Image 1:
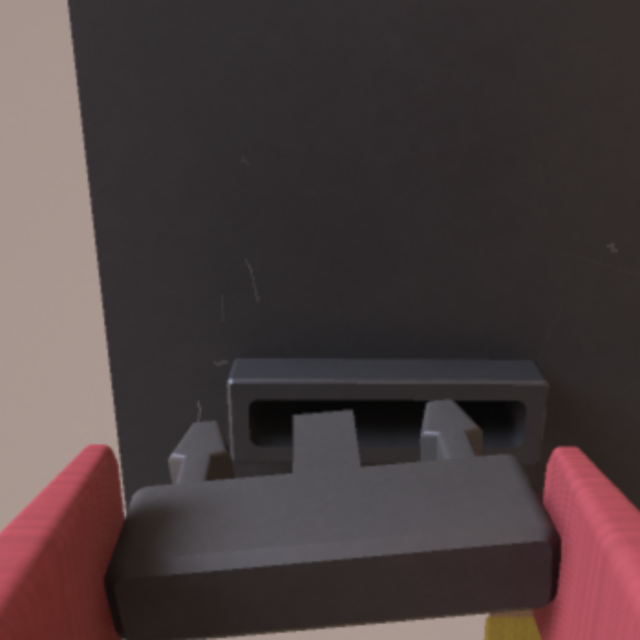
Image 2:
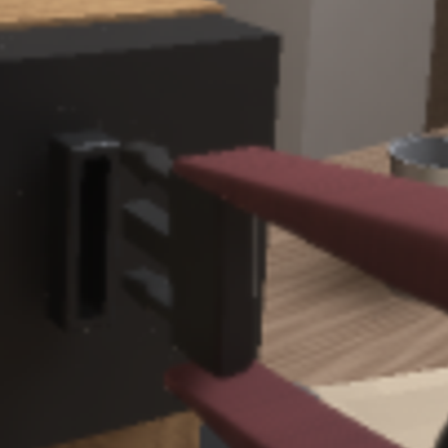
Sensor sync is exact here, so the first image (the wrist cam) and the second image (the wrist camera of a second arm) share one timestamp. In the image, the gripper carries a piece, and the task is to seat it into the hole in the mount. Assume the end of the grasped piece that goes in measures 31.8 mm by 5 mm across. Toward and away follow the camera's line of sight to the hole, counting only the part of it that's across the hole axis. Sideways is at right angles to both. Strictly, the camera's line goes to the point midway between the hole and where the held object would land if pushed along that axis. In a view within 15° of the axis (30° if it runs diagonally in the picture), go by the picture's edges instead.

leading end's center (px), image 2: [131, 216]
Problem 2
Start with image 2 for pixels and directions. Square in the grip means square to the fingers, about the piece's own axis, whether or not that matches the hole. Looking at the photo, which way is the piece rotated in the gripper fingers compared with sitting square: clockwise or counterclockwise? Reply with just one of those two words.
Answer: counterclockwise
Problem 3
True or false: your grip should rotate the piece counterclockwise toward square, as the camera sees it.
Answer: False
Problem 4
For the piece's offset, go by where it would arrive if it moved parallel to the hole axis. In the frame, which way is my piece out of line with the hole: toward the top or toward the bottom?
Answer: top
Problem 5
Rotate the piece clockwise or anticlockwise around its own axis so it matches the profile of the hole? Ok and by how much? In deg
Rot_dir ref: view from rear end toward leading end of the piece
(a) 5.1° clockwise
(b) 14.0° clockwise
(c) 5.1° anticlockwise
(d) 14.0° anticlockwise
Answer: a
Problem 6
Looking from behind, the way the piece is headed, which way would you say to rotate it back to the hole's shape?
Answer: Clockwise.
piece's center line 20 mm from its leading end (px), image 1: [330, 518]
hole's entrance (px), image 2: [93, 239]
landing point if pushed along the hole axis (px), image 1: [325, 403]
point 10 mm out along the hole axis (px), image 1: [392, 458]
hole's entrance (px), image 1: [387, 423]
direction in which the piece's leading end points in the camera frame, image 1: [-0.05, -0.46, 0.88]
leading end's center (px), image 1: [325, 432]
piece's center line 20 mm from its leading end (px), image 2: [194, 258]
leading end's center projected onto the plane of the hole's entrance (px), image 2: [106, 201]
